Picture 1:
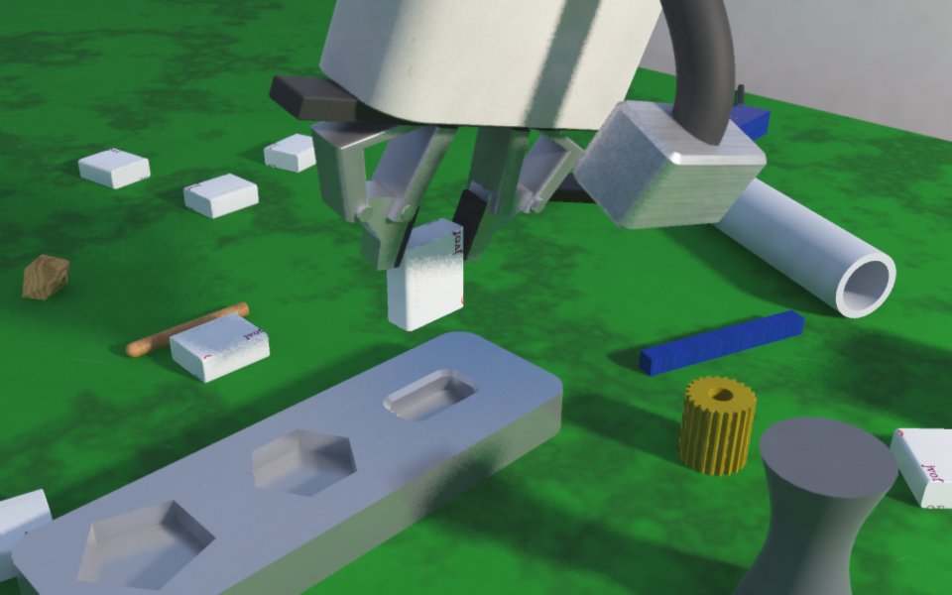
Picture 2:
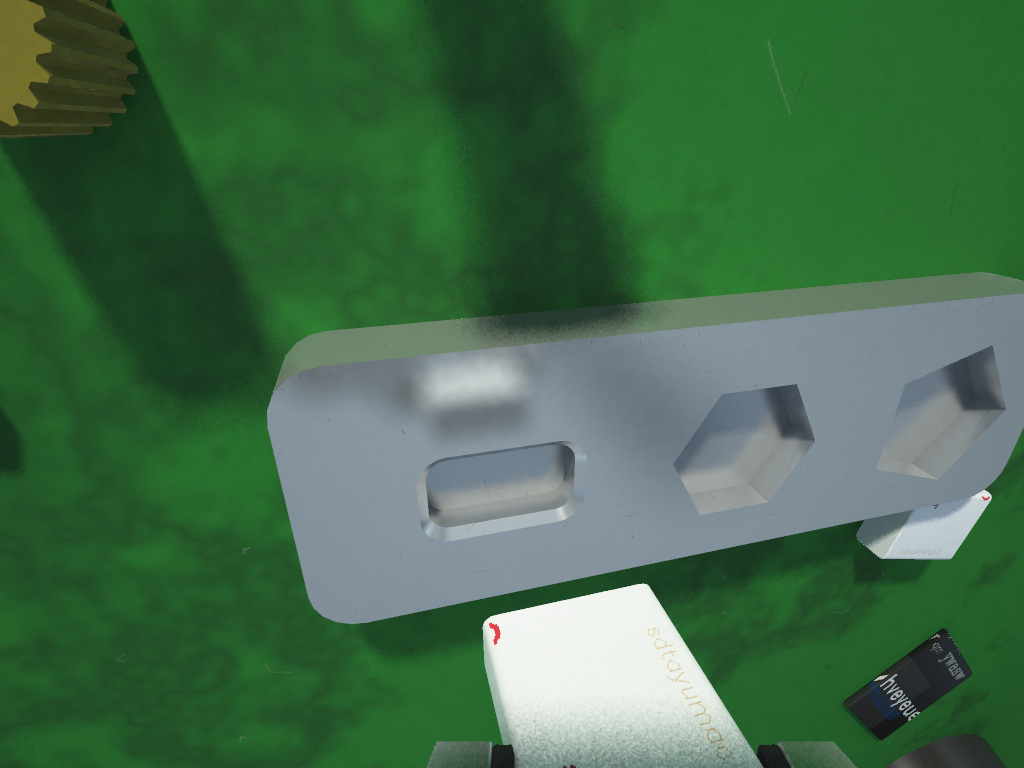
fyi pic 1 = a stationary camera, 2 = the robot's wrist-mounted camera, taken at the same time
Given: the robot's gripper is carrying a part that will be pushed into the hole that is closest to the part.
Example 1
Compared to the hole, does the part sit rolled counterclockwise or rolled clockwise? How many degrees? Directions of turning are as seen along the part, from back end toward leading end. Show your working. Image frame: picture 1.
Across its leading end, its midline runs from [397, 326] to [453, 300]
Matched to the hole, that would run from [397, 326] to [453, 300]
So it's rolled about 0°
Answer: 0 deg
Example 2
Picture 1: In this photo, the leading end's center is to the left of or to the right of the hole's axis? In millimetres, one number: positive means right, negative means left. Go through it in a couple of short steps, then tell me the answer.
Leading end at [426, 313], hole at [432, 394]
Gap along the axis ≈ 29.8 mm
Pushed straight in, it lands at [427, 395]
Its miss has a component of 4.6 px left
Scale that way ≈ 3.13 px/mm
Offset = 4.6 / 3.13 = 1.5 mm
Answer: -1.5
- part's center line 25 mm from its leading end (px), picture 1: [425, 239]
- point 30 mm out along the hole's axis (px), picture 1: [431, 312]
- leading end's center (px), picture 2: [567, 624]
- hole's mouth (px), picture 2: [505, 491]
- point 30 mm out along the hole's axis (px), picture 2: [558, 625]
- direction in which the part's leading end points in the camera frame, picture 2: [-0.25, -0.42, 0.87]
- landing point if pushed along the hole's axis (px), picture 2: [512, 493]
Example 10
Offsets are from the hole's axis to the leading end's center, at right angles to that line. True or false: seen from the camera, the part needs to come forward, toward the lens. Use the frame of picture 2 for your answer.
True
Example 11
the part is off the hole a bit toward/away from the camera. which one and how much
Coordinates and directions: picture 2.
away, 1.0 mm
